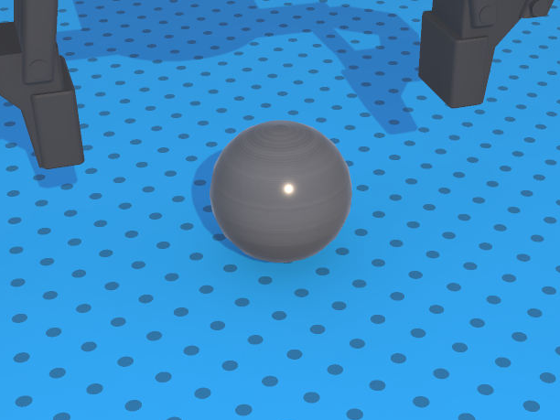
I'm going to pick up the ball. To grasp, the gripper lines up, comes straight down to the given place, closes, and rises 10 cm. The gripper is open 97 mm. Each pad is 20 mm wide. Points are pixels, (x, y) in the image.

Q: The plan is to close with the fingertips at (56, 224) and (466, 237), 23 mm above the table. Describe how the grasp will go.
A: A finger catches its edge, and pushes it aside.
